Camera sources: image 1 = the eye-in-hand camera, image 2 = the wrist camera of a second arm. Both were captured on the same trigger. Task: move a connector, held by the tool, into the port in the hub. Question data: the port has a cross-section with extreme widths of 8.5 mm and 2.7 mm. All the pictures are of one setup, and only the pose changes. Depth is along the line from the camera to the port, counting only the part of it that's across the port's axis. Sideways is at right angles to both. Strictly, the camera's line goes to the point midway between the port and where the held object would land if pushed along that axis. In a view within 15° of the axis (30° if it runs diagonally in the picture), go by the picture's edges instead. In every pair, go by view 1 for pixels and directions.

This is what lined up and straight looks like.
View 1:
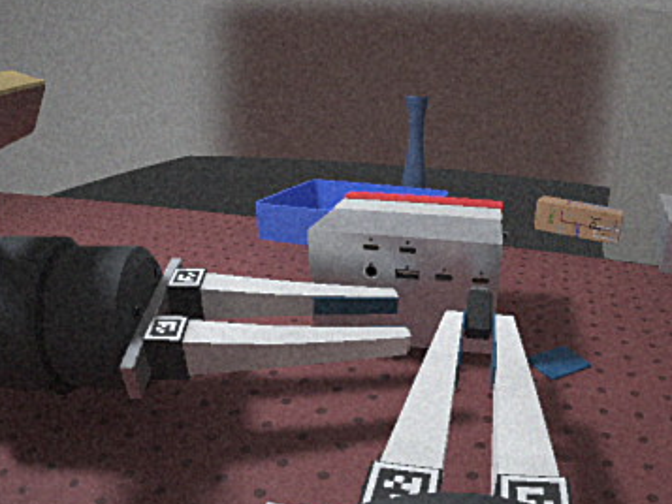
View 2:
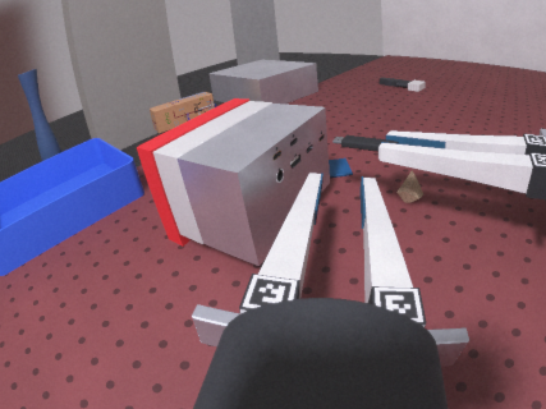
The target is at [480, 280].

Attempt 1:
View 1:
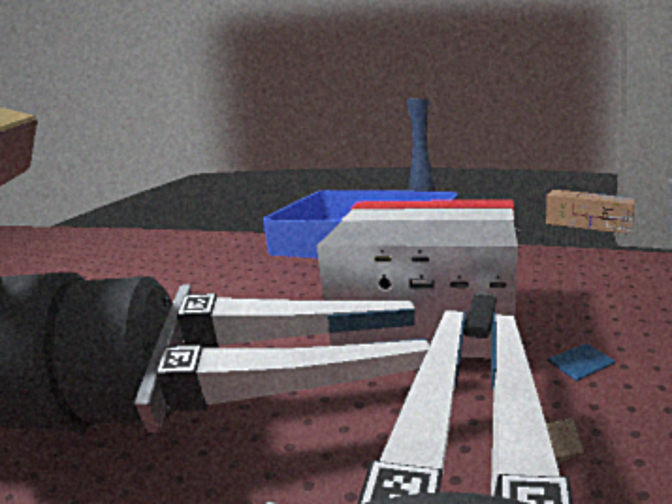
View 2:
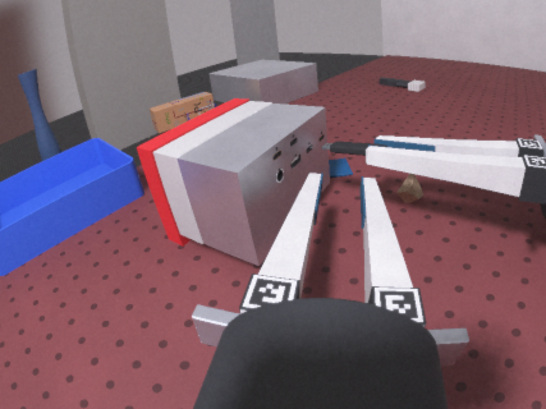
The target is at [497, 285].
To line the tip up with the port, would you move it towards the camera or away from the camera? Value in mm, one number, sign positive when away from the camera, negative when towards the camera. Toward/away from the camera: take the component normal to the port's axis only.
-3
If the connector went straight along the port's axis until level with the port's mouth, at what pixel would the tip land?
[486, 290]
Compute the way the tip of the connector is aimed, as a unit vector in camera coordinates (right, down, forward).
[0.19, -0.27, 0.95]

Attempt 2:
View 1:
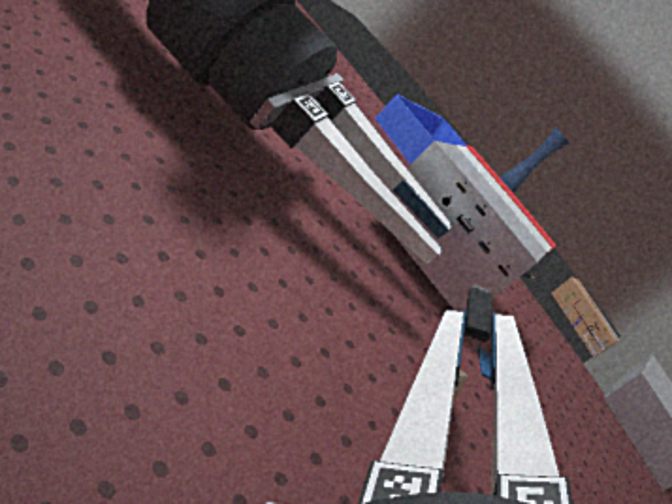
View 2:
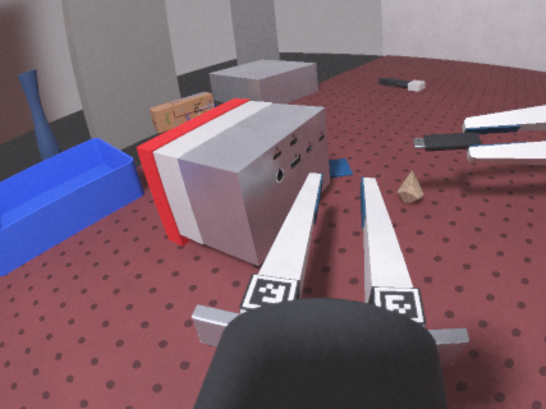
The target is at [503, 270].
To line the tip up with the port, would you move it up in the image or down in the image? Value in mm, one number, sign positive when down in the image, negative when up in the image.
3
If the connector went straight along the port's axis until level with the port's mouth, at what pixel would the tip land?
[508, 266]
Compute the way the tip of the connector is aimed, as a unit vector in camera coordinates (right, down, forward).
[0.11, -0.35, 0.93]

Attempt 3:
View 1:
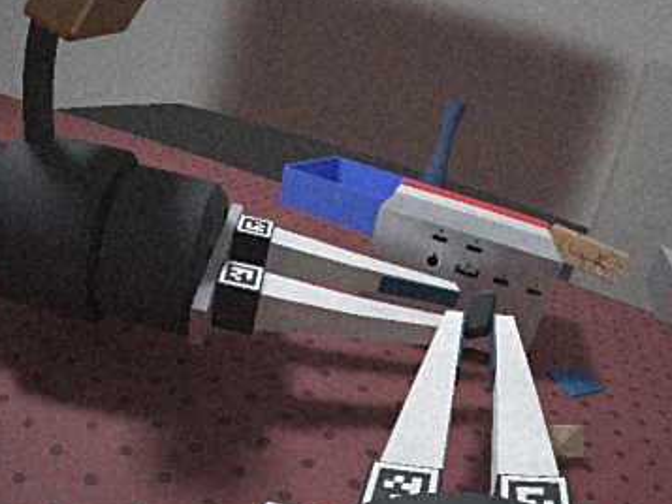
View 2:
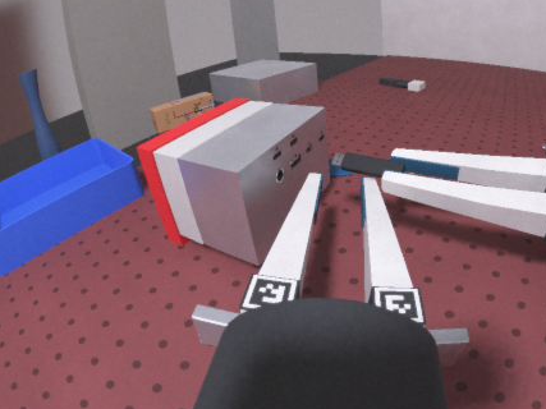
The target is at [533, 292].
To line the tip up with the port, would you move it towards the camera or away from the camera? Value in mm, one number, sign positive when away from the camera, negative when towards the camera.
12
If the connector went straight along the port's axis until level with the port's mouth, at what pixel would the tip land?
[485, 278]
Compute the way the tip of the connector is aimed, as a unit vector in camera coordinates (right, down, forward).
[0.19, -0.29, 0.94]

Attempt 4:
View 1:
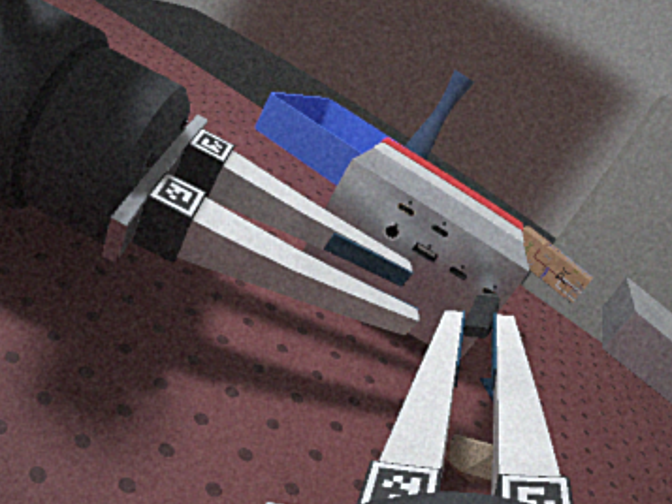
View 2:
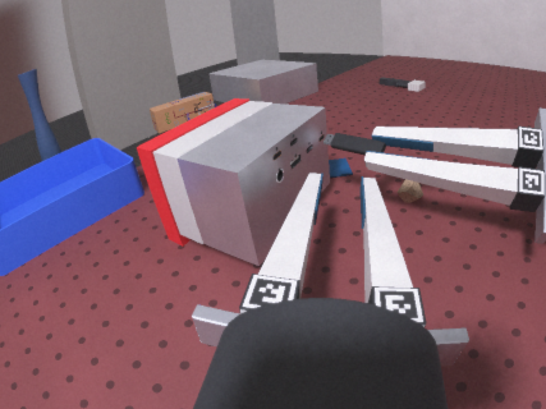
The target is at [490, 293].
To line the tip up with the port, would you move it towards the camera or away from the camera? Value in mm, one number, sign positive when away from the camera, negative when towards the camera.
0
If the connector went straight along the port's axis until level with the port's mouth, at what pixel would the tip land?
[489, 293]
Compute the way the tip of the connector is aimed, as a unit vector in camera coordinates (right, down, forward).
[0.24, -0.25, 0.94]

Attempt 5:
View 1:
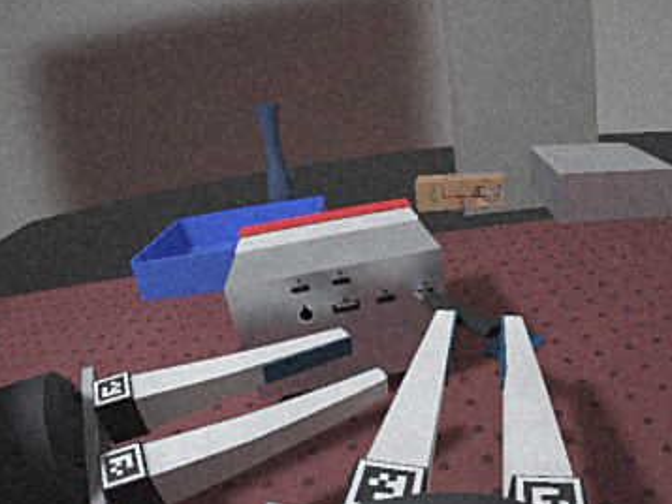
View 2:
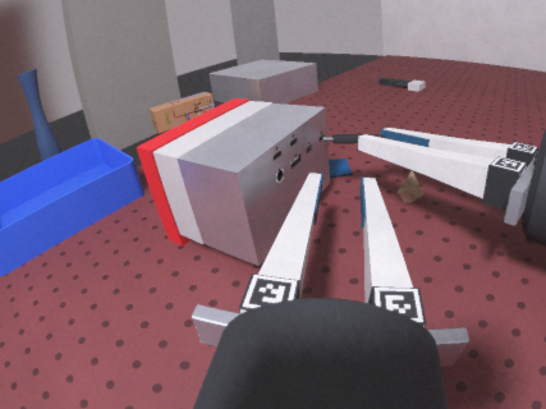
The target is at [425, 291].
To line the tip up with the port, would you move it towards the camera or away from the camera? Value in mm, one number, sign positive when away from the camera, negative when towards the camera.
2
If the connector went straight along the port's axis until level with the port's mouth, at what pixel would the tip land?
[419, 291]
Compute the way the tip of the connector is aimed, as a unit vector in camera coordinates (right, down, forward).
[-0.69, -0.31, 0.66]
